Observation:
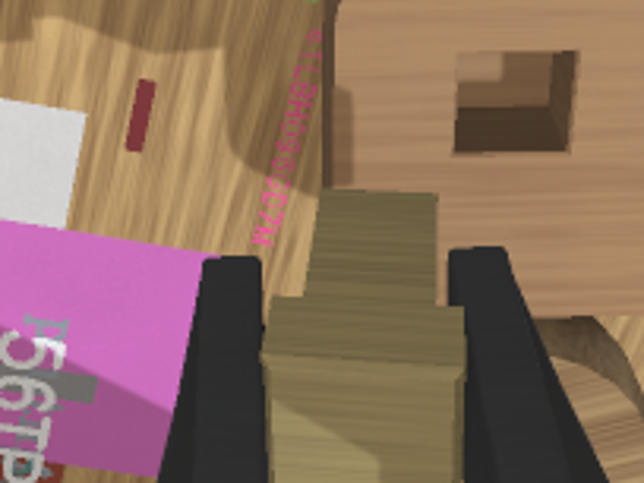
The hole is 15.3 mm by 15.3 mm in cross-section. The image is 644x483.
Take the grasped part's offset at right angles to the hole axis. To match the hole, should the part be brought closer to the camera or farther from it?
Closer
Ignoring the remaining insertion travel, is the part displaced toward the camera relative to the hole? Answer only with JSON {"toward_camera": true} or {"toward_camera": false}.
{"toward_camera": false}
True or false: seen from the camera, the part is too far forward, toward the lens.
False
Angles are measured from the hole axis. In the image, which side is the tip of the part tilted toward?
Right
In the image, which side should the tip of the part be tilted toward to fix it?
Left
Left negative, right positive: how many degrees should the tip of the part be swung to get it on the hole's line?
-8°
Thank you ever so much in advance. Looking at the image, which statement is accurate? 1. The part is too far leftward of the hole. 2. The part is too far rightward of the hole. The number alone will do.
1
